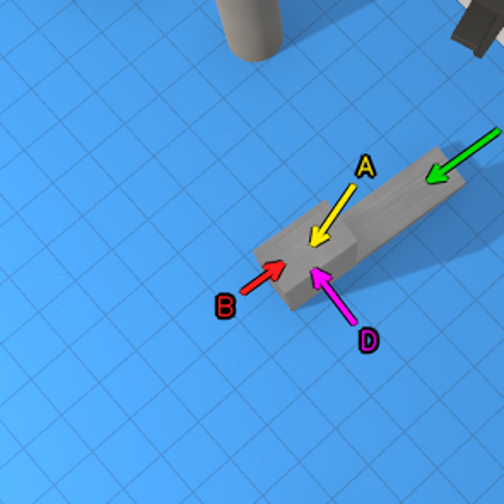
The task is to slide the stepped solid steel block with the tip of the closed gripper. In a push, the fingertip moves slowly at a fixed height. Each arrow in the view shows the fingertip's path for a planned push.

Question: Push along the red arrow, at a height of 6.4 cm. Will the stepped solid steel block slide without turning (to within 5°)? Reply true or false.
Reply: true
